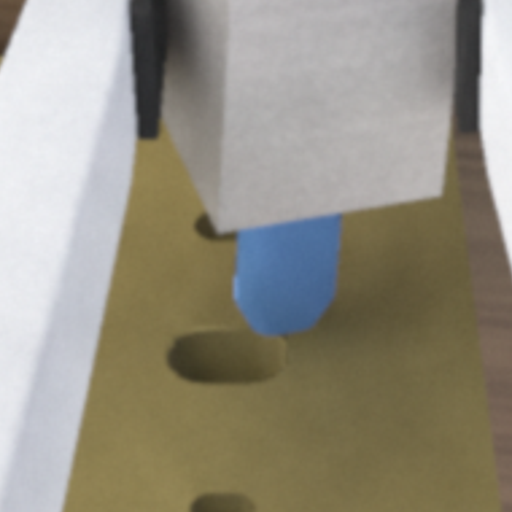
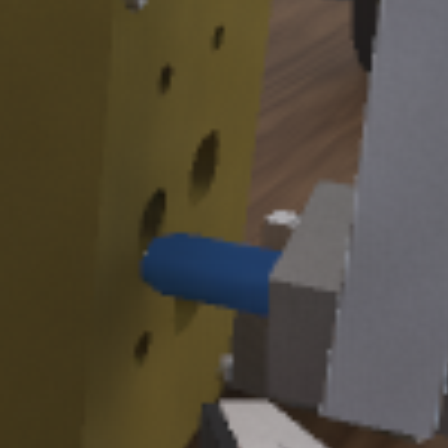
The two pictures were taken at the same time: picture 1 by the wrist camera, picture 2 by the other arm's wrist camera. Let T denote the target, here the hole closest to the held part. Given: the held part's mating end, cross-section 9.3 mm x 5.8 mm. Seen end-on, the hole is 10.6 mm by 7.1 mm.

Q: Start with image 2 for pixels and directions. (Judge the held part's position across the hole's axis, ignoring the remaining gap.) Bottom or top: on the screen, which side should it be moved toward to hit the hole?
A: top

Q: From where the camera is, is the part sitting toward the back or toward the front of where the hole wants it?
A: front

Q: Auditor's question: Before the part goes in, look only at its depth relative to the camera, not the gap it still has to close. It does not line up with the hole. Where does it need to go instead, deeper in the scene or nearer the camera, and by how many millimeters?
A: Deeper in the scene, 3 mm

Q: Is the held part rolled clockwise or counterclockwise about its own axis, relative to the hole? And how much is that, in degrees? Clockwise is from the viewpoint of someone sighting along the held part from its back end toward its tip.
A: 19 degrees counterclockwise

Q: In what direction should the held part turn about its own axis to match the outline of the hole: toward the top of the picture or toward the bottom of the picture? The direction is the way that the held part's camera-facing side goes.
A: up

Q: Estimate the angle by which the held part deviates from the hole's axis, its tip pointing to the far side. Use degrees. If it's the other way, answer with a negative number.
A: 3

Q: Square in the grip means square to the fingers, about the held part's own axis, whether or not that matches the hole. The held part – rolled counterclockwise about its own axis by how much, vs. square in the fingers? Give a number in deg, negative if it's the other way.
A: 19
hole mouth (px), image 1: (227, 354)
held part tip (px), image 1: (282, 318)
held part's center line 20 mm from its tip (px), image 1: (296, 137)
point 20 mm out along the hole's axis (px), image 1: (224, 171)
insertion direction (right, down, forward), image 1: [0.00, 0.89, 0.45]
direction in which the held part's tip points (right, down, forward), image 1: [-0.06, 0.89, 0.46]
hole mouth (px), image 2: (152, 221)
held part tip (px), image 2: (149, 259)
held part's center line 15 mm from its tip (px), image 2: (263, 281)
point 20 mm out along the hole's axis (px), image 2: (306, 248)
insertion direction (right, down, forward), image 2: [-0.92, -0.21, 0.34]
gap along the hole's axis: 1 mm
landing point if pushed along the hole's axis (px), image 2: (138, 257)
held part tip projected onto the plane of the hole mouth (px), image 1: (282, 330)

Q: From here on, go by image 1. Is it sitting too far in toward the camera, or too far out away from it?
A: Too far out away from it
